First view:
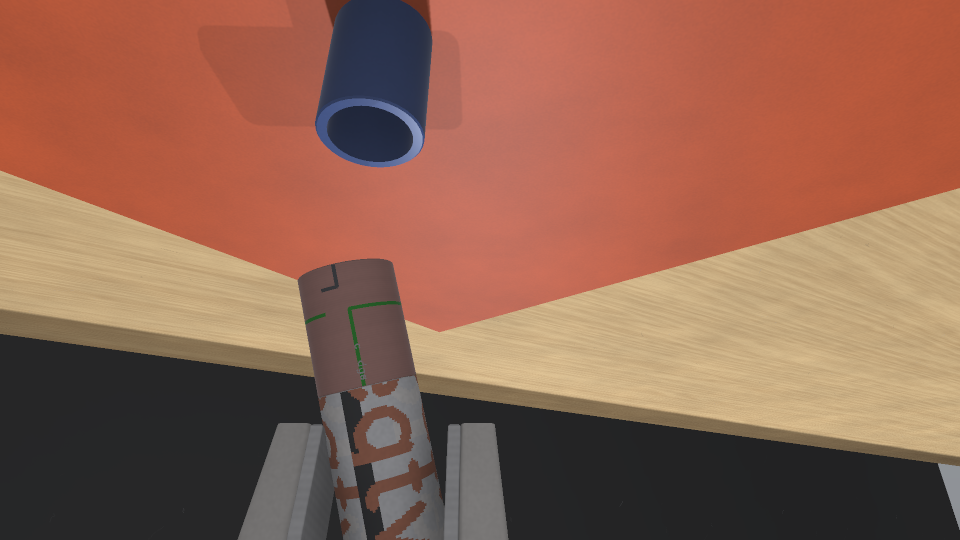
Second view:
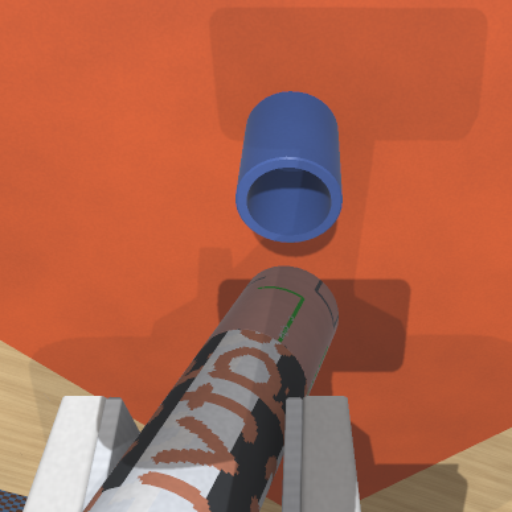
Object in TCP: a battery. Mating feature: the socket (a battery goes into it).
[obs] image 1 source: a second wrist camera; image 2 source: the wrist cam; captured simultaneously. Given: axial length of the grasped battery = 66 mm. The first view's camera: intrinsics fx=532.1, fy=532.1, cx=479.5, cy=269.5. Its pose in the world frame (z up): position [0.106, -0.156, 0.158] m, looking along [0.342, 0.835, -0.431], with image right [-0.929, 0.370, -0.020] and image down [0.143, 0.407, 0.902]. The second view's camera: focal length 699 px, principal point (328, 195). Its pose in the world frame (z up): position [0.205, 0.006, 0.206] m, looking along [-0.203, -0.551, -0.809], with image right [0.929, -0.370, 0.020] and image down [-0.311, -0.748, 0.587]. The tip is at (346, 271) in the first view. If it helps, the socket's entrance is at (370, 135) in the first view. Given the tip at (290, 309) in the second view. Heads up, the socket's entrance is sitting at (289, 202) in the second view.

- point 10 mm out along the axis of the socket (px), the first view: (365, 173)
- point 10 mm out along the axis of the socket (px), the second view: (287, 230)
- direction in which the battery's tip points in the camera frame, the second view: [0.23, -0.34, 0.91]
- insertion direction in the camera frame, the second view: [-0.02, -0.59, 0.81]
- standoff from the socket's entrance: 33.3 mm
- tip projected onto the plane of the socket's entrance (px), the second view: (294, 202)
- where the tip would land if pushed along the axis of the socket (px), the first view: (365, 135)

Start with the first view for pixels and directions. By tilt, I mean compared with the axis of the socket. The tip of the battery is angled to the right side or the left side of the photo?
It is angled to the left side.

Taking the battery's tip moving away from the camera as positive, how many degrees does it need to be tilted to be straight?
11°

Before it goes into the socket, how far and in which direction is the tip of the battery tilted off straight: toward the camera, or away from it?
11° toward the camera

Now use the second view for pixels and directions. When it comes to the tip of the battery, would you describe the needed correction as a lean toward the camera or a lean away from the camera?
Toward

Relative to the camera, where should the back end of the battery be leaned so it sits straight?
Away from the camera
